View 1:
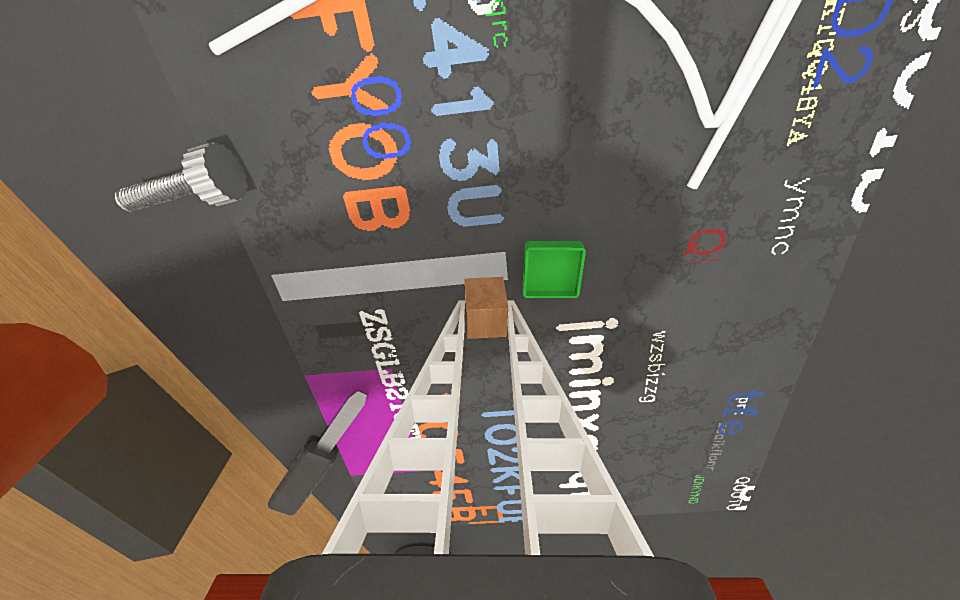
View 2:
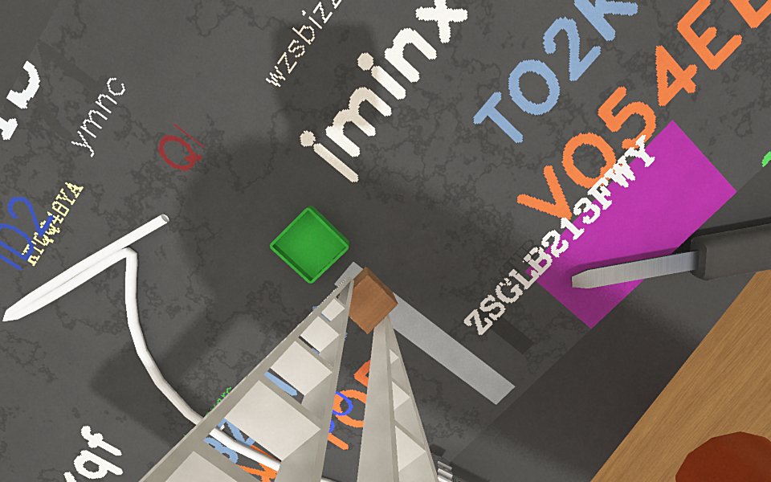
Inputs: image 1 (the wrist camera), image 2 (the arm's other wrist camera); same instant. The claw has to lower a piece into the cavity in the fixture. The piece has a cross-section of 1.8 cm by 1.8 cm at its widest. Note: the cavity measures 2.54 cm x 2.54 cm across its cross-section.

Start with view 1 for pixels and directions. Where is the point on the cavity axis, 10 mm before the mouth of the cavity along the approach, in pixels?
(556, 284)

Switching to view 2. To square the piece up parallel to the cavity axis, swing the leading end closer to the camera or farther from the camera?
Closer

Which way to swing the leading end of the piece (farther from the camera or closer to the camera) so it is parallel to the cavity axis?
Closer

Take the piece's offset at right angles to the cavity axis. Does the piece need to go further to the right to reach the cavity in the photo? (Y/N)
N

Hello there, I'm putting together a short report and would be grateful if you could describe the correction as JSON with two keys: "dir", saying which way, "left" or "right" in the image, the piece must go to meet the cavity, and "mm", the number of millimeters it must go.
{"dir": "left", "mm": 32.7}

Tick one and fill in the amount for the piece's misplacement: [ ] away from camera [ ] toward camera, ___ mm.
Away from camera, 10.7 mm

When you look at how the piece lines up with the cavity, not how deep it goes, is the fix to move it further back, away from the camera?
No

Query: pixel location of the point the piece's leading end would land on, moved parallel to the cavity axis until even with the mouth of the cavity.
(366, 286)

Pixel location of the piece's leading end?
(366, 292)

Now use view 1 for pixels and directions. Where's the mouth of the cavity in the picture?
(553, 273)

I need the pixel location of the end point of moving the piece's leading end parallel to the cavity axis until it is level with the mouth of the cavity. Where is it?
(483, 283)

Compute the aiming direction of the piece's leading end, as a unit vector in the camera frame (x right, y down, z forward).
[-0.07, -0.67, 0.74]

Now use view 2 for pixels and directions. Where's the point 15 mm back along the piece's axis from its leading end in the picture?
(367, 300)

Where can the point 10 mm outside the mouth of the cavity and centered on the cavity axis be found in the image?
(305, 252)

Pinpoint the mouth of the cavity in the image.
(309, 246)

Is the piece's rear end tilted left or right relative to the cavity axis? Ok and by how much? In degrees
0°

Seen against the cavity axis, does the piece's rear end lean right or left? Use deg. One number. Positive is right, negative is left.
0

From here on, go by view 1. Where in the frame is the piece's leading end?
(483, 291)

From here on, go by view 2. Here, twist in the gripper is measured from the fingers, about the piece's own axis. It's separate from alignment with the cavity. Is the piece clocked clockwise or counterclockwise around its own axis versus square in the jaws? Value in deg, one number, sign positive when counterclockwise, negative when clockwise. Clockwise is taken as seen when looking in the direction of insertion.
0

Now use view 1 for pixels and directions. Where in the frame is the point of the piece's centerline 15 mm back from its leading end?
(486, 313)

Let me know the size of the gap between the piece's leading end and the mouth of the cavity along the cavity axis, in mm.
7.8
